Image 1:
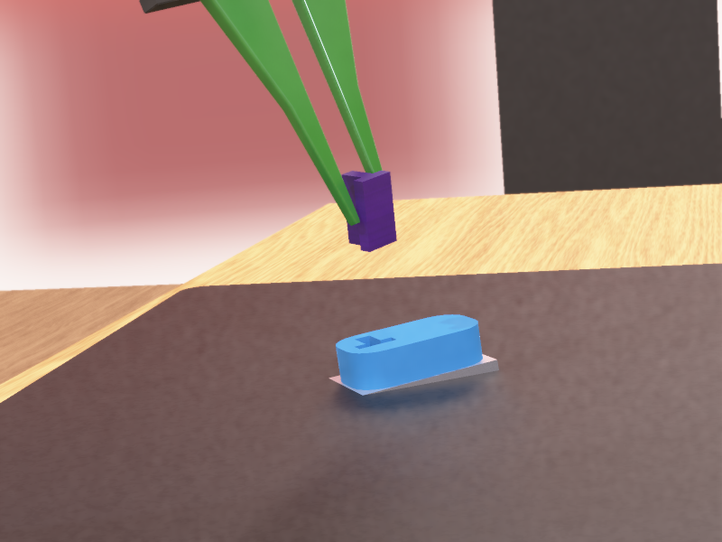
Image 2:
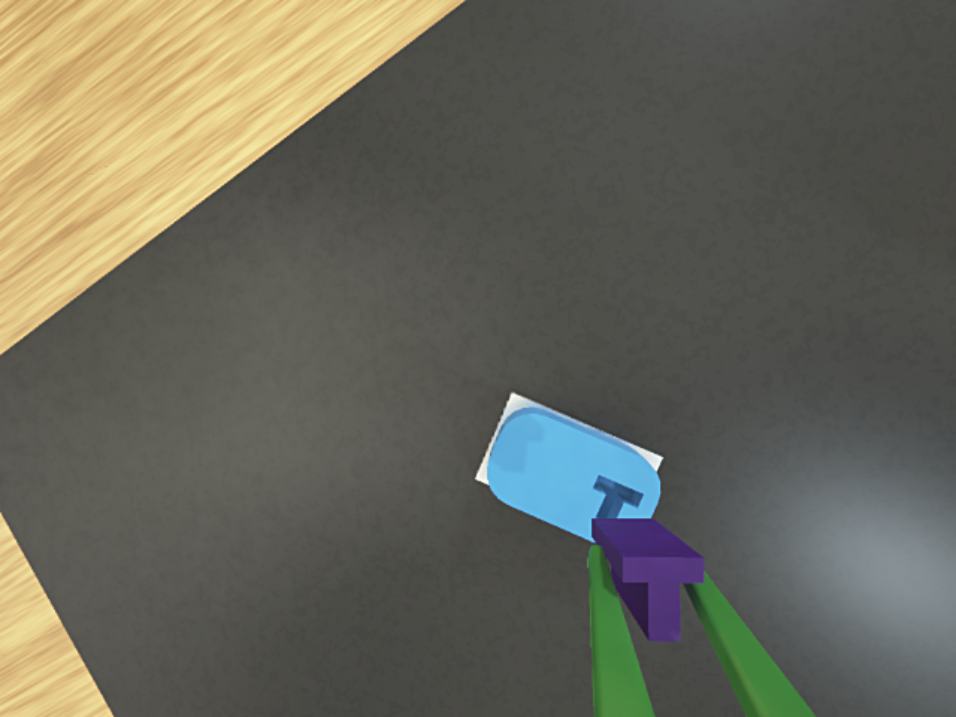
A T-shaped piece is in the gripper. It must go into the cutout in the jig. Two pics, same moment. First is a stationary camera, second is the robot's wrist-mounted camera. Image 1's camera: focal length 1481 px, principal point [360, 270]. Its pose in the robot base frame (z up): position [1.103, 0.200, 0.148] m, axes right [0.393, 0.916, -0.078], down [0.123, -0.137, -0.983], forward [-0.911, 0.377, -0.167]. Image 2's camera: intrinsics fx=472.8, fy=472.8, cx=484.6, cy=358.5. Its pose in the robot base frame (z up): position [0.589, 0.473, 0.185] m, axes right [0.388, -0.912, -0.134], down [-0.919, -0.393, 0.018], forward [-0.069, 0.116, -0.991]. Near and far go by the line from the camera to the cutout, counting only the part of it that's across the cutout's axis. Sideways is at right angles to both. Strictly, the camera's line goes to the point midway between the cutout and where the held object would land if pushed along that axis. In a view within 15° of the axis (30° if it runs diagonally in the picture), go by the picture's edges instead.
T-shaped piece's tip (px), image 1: [368, 243]
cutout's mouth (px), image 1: [370, 340]
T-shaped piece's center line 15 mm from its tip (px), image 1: [365, 208]
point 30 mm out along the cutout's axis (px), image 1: [359, 270]
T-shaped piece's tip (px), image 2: [623, 550]
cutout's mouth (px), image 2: [611, 506]
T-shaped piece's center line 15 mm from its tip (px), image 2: [641, 571]
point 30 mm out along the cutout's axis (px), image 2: [632, 543]
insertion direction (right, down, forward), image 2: [0.07, -0.05, 1.00]
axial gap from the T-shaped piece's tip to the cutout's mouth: 40.3 mm
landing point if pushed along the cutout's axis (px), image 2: [597, 498]
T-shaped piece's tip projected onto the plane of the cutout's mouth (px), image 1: [382, 338]
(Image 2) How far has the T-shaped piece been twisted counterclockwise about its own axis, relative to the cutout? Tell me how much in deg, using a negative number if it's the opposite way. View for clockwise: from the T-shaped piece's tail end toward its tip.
+23
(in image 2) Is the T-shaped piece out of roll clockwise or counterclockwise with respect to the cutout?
counterclockwise
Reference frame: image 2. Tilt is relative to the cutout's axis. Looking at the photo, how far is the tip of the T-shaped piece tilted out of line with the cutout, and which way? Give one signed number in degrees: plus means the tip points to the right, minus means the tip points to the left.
-6°
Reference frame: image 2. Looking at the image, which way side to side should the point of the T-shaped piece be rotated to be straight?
Right
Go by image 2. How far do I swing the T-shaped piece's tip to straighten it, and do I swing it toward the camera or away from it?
4°, toward the camera
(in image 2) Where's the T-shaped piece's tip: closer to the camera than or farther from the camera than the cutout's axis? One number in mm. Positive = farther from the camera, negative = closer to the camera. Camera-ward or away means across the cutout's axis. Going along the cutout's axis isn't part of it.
-4.8
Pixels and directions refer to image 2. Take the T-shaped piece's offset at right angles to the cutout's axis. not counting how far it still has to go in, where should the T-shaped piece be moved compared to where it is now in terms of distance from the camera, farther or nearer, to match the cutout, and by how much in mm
farther, 4.8 mm
